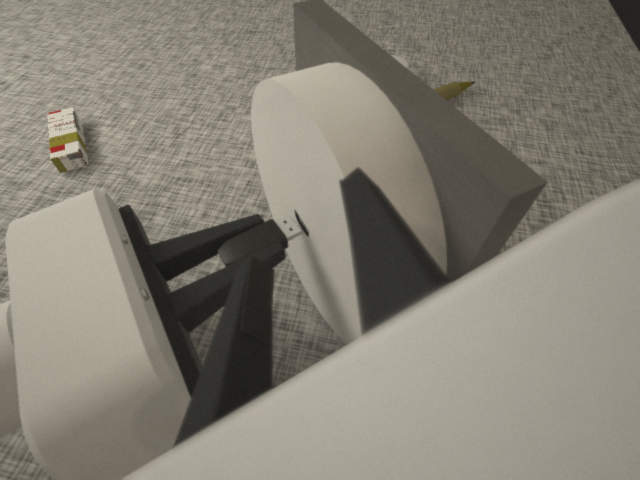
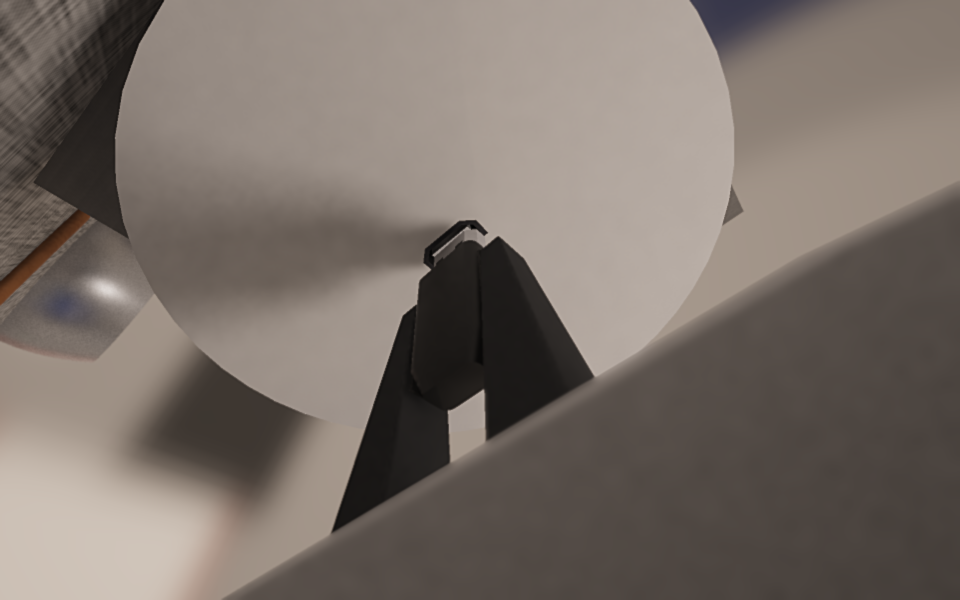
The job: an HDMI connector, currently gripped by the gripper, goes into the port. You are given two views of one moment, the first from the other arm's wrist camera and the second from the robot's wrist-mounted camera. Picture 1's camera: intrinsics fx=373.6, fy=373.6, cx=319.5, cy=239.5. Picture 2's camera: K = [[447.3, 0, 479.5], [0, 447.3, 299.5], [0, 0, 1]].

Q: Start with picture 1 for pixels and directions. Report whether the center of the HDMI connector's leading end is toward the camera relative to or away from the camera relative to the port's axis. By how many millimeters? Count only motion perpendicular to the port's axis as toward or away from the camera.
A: Away, 1 mm
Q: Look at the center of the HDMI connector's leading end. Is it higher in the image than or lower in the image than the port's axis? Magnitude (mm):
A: Higher, 1 mm
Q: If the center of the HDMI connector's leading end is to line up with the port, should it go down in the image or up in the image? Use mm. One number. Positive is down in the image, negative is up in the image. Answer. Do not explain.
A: 1
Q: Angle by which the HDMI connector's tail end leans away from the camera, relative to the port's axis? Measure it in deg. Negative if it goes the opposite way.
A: -1
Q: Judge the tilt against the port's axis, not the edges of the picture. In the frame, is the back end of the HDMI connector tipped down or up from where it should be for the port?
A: down
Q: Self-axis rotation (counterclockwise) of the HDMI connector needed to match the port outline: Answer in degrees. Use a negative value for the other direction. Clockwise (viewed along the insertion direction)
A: -5
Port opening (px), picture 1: [301, 224]
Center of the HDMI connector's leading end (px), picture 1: [295, 224]
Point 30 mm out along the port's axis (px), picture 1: [247, 245]
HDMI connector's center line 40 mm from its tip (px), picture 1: [224, 260]
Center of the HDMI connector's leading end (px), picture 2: [456, 248]
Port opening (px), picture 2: [451, 244]
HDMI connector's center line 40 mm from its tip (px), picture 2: [459, 383]
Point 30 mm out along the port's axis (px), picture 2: [467, 328]
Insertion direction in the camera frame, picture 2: [-0.14, -0.61, 0.78]
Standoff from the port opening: 3 mm
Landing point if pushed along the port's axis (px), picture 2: [454, 242]
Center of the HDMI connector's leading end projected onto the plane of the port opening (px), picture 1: [300, 222]
